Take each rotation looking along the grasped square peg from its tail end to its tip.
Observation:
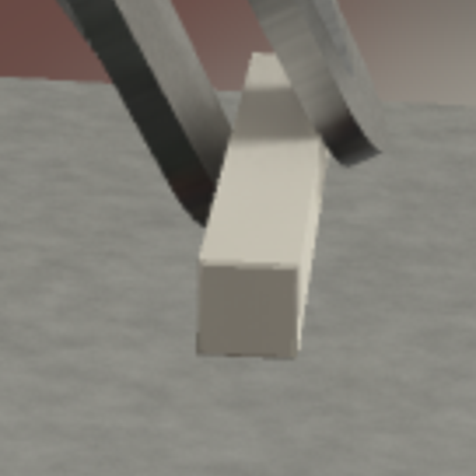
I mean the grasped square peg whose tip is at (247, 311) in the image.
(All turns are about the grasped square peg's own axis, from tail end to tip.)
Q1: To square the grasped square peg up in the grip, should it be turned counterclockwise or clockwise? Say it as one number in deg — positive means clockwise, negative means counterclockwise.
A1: 28
